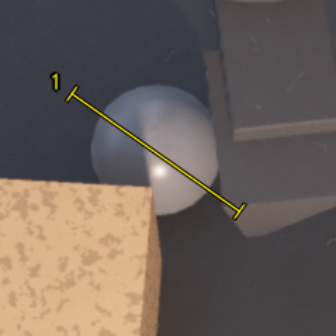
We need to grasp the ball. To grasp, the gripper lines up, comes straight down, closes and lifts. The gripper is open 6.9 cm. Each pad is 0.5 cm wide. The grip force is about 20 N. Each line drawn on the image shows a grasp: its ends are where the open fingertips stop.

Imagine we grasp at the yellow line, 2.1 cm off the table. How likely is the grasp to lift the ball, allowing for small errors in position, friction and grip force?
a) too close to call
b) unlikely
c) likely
c
